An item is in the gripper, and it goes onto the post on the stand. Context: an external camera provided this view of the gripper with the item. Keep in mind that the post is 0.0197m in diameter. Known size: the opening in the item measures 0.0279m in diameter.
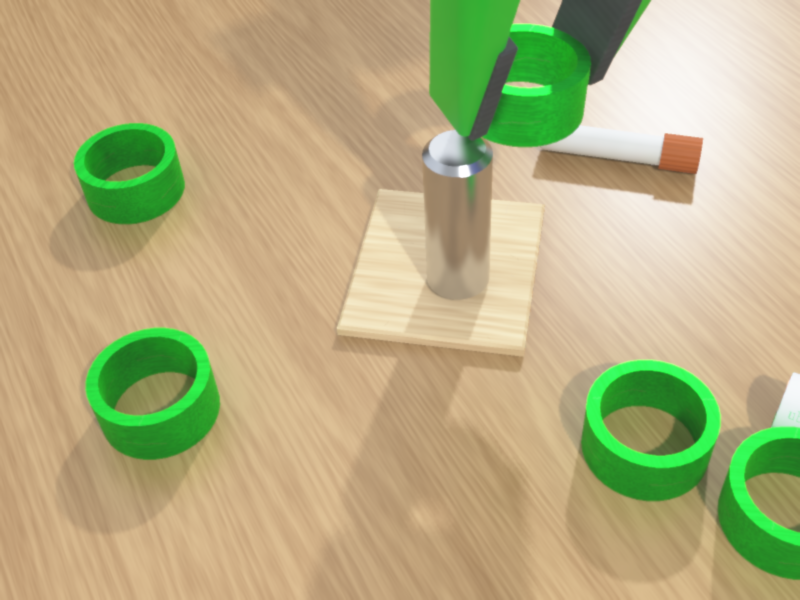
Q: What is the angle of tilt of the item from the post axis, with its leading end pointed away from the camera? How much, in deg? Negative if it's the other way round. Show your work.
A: Leading end at (521, 110)
10 mm back along its center line: (523, 80)
If it were straight, that would be at (522, 80)
The difference has a component of 0.9 px farther from the camera
At about 2.19 px/mm, that's 0.9 / 2.19 = 0.4 mm
Its top leans asin(0.4 / 10) = 2° that way, so its leading end points closer to the camera
=> -2
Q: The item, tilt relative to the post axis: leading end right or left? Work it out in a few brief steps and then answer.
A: Leading end at (521, 110)
10 mm back along its center line: (523, 80)
If it were straight, that would be at (522, 80)
The difference has a component of 1.1 px right
At about 3.66 px/mm, that's 1.1 / 3.66 = 0.3 mm
Its top leans asin(0.3 / 10) = 2° that way, so its leading end points left
=> left
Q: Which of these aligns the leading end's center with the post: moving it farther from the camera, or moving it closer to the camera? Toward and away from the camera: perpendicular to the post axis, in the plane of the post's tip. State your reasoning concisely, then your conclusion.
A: Leading end at (521, 110), post at (457, 147)
Gap along the axis ≈ 2.7 mm
Pushed straight on, it lands at (520, 118)
Its miss has a component of 30.6 px farther from the camera
Scale that way ≈ 2.27 px/mm
Offset = 30.6 / 2.27 = 13.5 mm
=> closer
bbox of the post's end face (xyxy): [429, 129, 485, 166]
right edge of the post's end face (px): (485, 148)
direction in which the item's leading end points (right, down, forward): [0.01, 0.69, 0.72]
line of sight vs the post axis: 50°
